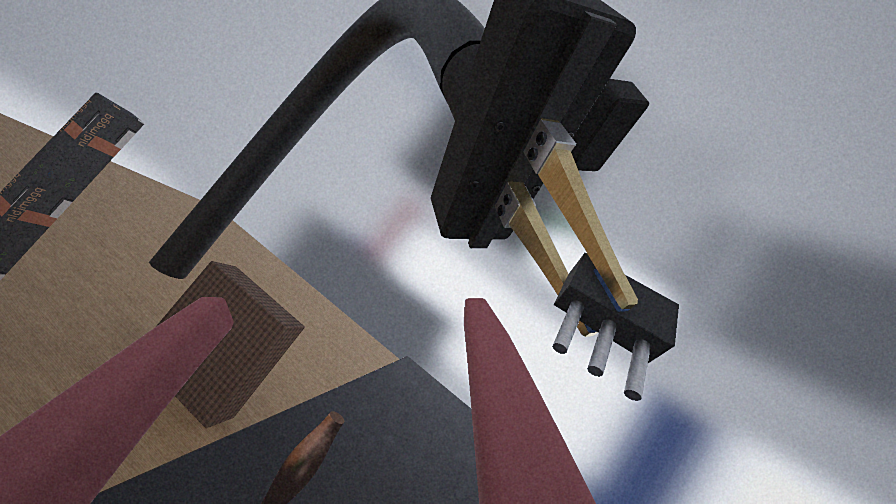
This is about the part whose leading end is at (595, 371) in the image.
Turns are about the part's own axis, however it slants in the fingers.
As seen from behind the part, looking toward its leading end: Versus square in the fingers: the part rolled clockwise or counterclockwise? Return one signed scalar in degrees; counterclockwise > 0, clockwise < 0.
-5
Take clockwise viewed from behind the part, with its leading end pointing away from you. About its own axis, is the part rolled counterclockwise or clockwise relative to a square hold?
Clockwise
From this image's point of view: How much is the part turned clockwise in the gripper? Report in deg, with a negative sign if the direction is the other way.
-5
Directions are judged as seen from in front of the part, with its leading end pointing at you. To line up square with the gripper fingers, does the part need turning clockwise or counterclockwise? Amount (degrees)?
5 deg clockwise
